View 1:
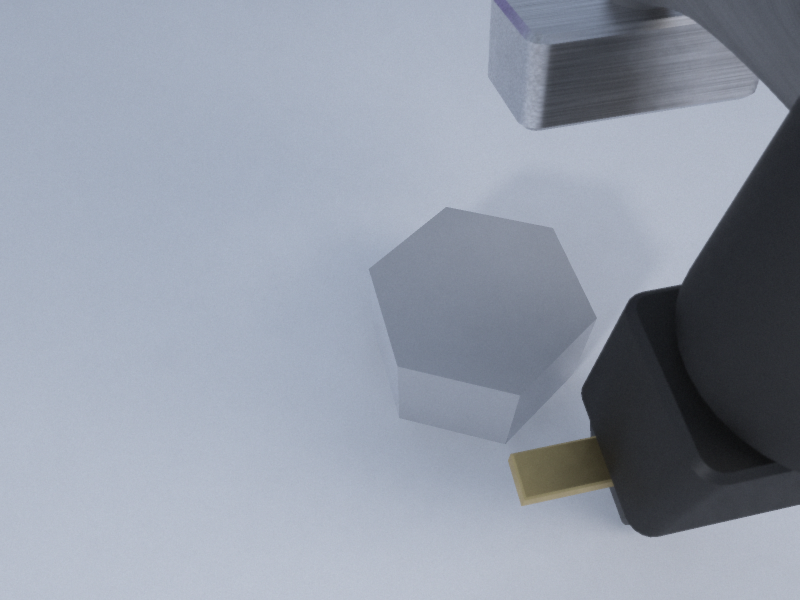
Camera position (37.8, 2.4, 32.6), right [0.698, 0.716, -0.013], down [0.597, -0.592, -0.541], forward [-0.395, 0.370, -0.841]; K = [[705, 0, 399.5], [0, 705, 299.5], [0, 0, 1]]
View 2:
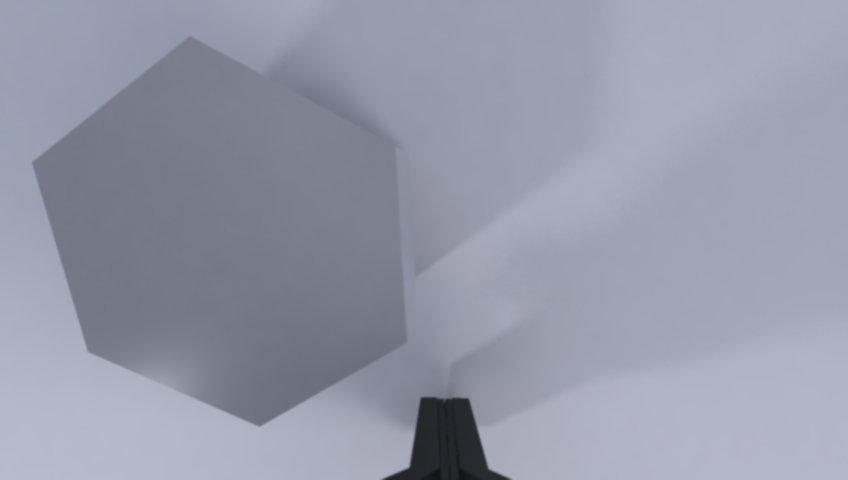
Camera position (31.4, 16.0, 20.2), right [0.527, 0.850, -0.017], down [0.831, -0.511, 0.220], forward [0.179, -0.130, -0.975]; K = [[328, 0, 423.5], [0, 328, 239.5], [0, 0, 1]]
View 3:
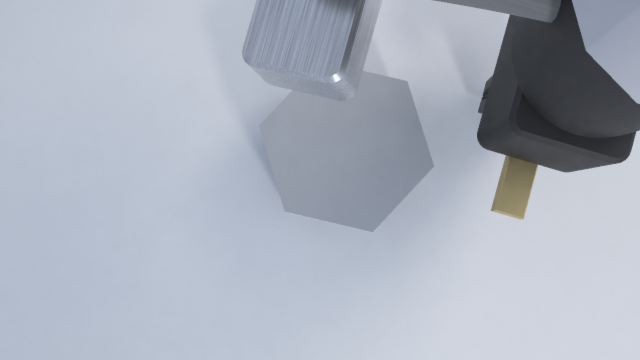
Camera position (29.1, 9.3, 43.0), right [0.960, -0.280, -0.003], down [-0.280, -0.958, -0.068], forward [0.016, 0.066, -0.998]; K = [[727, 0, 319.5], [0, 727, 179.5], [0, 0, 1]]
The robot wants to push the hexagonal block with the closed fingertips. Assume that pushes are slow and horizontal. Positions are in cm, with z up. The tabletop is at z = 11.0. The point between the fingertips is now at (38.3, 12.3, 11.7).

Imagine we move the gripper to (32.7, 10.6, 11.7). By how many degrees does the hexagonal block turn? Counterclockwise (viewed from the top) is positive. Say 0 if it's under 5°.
-33

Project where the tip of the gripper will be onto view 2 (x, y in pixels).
(288, 308)

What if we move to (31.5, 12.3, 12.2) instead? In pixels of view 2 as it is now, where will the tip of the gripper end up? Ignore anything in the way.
(306, 247)
